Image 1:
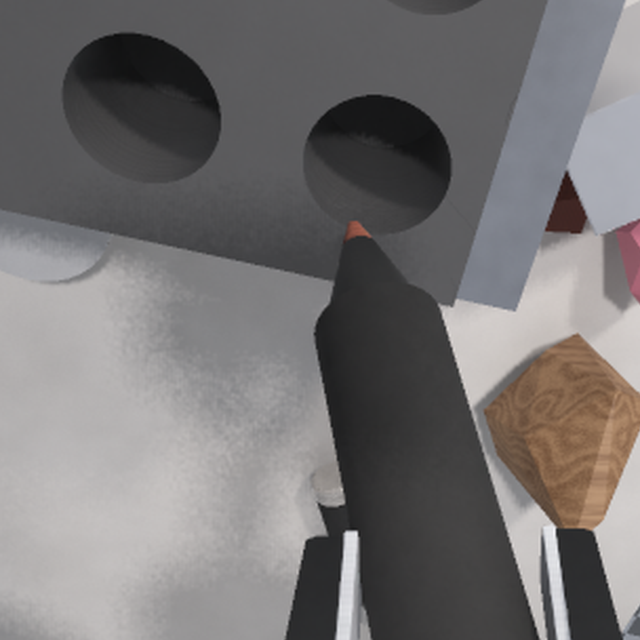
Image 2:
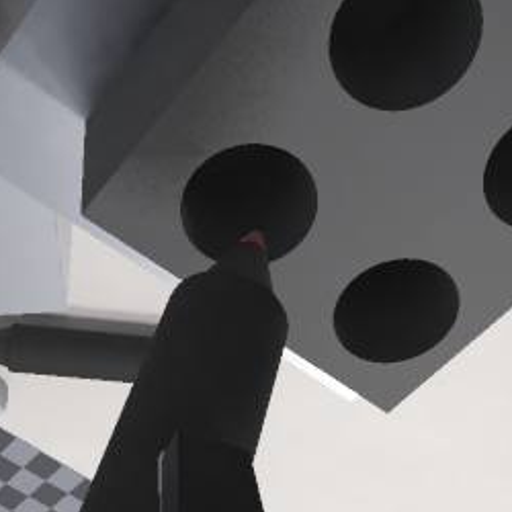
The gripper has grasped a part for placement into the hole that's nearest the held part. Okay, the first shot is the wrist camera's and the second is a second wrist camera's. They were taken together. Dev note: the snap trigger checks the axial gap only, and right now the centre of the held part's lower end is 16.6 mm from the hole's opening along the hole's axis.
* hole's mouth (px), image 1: (377, 167)
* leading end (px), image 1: (353, 225)
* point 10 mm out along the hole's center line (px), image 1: (375, 193)
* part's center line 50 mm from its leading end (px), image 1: (415, 479)
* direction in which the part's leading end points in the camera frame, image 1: [-0.23, -0.76, 0.60]
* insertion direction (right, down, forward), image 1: [-0.03, -0.61, 0.80]
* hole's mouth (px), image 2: (249, 208)
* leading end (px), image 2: (256, 235)
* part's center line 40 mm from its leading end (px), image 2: (200, 397)
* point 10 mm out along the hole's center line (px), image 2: (255, 235)
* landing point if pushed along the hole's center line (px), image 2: (245, 188)
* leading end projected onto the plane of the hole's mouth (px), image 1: (358, 180)
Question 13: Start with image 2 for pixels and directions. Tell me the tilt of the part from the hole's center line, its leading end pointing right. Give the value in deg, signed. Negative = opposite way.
18
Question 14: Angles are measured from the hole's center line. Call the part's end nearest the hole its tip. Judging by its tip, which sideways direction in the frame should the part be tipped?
Left
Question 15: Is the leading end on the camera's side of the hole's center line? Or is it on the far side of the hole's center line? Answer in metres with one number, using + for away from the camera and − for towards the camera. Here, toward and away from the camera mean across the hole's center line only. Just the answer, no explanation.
-0.0040
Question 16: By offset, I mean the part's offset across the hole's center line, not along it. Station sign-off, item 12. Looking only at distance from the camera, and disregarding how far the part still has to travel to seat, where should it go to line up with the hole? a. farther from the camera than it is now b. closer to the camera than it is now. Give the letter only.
a
